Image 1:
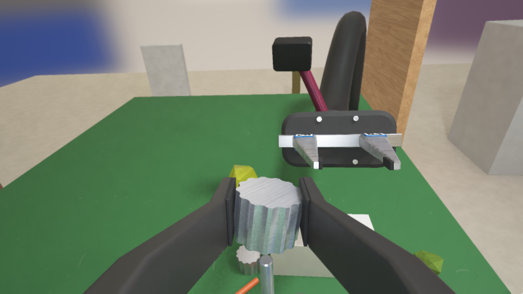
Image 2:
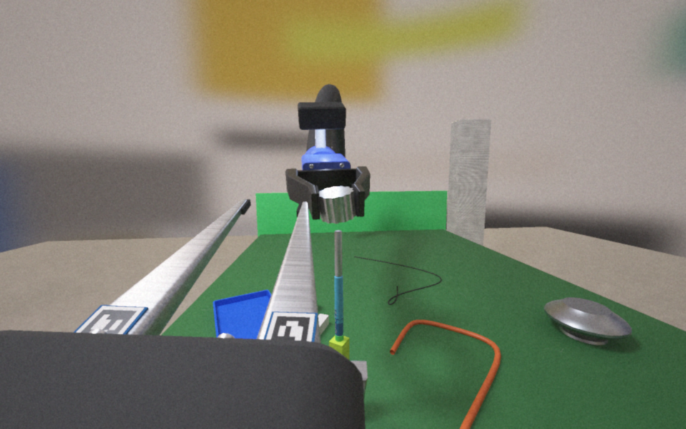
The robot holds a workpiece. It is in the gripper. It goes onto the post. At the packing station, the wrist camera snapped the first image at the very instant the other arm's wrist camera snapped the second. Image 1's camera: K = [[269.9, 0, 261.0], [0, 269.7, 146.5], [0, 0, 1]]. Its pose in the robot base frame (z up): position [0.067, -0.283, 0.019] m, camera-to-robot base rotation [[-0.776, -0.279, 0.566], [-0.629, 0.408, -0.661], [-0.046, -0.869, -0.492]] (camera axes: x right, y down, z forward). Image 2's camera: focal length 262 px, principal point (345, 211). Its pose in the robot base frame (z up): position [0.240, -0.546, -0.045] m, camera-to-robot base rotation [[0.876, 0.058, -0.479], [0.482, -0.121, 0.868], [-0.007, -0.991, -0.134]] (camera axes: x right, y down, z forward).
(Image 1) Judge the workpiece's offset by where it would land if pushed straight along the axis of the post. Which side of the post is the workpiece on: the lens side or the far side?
the far side
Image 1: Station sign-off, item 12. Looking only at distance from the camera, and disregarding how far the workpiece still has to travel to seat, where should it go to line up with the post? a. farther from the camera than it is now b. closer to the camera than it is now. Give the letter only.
b
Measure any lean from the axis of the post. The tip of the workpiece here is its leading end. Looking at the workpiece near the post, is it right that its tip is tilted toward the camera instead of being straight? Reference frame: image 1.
Yes
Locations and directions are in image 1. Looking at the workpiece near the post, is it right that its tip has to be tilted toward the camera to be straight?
No
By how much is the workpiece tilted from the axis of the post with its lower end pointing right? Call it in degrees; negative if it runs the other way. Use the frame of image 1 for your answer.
-9.0
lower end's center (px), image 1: (264, 232)
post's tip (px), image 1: (266, 259)
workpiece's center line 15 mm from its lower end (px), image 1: (268, 204)
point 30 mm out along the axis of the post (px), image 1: (263, 213)
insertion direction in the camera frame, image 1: [0.05, 0.87, 0.49]
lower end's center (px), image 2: (338, 216)
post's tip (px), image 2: (338, 230)
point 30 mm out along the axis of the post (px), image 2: (337, 197)
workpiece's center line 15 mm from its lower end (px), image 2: (336, 199)
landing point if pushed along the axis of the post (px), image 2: (338, 231)
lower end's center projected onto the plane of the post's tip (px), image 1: (266, 252)
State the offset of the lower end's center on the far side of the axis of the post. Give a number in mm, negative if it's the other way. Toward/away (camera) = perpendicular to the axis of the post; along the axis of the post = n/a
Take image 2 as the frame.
-4.1
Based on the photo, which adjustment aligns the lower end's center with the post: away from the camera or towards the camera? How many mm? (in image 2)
4.1 mm away
